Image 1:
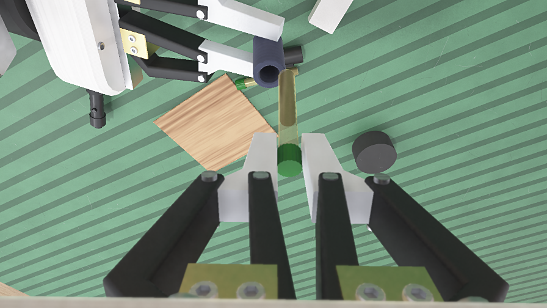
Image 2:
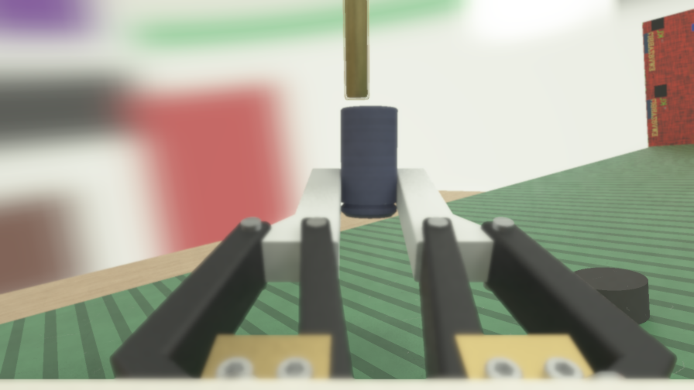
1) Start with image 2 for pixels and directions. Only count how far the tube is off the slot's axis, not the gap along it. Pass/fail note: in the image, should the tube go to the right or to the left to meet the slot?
To the right
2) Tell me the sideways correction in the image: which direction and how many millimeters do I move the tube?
Right, 3.9 mm
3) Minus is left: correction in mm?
3.9 mm
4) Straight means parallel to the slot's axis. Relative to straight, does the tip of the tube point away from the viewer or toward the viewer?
away
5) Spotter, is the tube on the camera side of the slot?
No
